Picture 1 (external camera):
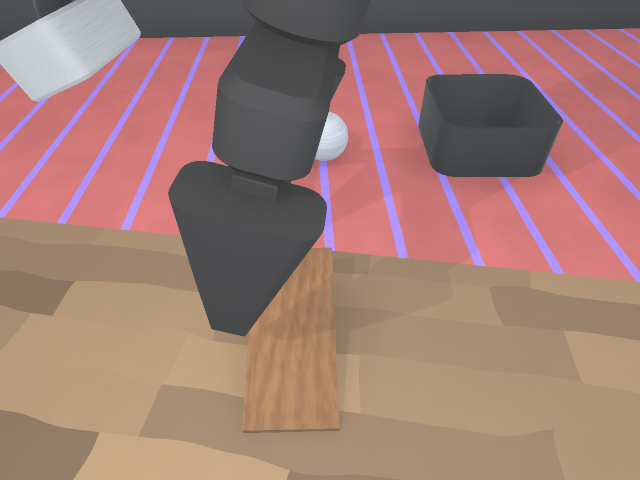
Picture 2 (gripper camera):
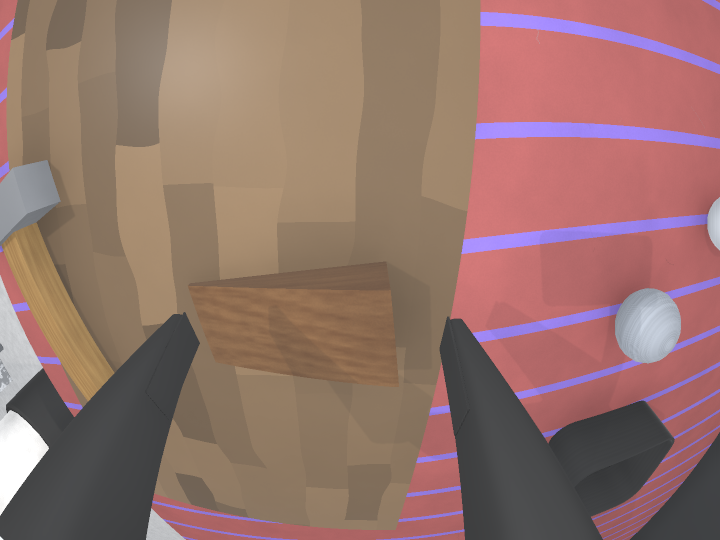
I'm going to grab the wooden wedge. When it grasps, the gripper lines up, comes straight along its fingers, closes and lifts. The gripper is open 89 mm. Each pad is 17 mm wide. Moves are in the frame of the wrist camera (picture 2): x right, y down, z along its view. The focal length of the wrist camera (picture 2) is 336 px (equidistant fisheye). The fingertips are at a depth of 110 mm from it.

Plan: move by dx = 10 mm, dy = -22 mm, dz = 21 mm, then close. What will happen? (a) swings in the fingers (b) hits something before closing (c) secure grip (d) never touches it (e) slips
e

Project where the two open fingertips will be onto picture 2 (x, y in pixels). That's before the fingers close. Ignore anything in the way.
(236, 269) and (456, 269)

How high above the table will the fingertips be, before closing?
24 mm

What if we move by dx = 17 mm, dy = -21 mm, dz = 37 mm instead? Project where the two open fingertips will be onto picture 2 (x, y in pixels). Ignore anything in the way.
(262, 271) and (459, 271)

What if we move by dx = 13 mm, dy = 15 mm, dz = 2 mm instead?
(228, 368) and (473, 371)

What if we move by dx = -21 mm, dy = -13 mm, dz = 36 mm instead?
(190, 286) and (376, 288)
